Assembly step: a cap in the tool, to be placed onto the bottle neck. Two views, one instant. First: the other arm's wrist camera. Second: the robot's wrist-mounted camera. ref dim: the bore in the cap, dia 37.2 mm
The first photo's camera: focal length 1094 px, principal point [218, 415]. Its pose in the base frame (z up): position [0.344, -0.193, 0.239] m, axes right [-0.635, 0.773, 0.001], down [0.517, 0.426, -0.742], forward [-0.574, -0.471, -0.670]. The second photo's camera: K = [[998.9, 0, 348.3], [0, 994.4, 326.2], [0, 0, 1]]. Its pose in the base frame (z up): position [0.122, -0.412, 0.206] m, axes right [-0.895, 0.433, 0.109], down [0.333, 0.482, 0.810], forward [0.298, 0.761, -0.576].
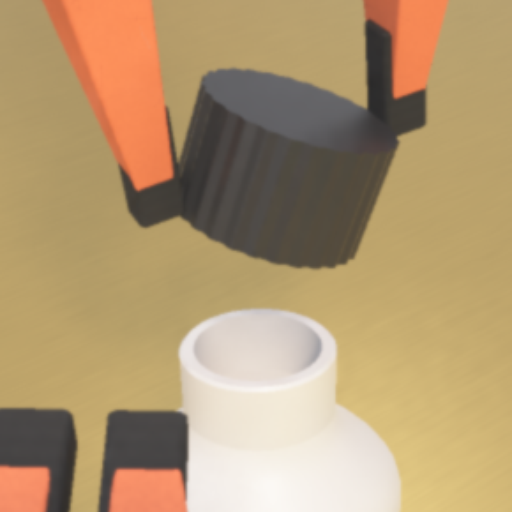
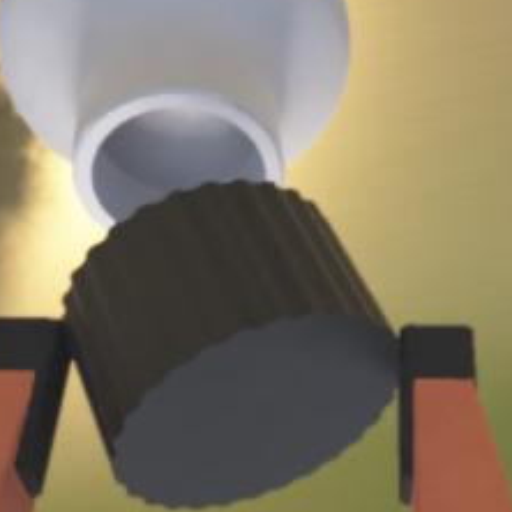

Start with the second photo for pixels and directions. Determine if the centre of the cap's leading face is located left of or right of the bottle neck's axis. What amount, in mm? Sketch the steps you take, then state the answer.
Leading end at [203, 287], bottle neck at [180, 180]
Gap along the axis ≈ 28.9 mm
Pushed straight on, it lands at [198, 167]
Its miss has a component of 19.2 px right
Scale that way ≈ 6.06 px/mm
Offset = 19.2 / 6.06 = 3.2 mm
Final answer: 3.2 mm right
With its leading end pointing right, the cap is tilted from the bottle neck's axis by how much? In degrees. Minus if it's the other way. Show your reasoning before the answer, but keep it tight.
Leading end at [203, 287]
20 mm back along its center line: [252, 392]
If it were straight, that would be at [206, 392]
The difference has a component of 46.0 px right
At about 7.49 px/mm, that's 46.0 / 7.49 = 6.1 mm
Its rear end leans asin(6.1 / 20) = 18° that way, so its leading end points left
Final answer: -18
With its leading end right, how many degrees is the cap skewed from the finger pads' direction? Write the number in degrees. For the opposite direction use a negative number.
-26
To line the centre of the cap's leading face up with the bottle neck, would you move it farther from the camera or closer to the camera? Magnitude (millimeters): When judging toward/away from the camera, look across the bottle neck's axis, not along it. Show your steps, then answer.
The second photo: leading end at [203, 287], bottle neck at [180, 180]
The first photo: leading end at [264, 220], bottle neck at [257, 346]
Let g be the gap along the axis, d the offset away from the second photo's camera, and s the offset to the right in the second photo
s ≈ 3.2 mm
In the second photo it looks 15.7 mm out along the axis: 0.62 g + 0.79 d - 0.01 s = 15.7
In the first photo it looks 26.6 mm out along the axis: 0.86 g - 0.49 d + 0.17 s = 26.6
Solving: g = 28.8 mm, d = -2.7 mm
Final answer: 2.7 mm farther
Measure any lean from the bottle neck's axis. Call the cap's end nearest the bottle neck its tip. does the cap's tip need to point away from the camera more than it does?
yes
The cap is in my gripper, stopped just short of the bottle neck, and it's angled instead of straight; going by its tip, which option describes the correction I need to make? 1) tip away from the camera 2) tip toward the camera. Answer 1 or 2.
1
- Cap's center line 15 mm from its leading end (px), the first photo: [286, 154]
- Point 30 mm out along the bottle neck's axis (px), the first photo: [254, 222]
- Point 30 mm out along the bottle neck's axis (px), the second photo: [181, 306]
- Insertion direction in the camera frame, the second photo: [-0.12, -0.72, 0.68]
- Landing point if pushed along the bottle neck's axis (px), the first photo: [266, 337]
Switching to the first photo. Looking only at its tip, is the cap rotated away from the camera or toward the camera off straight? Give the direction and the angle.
Toward the camera, 2°
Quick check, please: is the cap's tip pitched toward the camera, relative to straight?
Yes
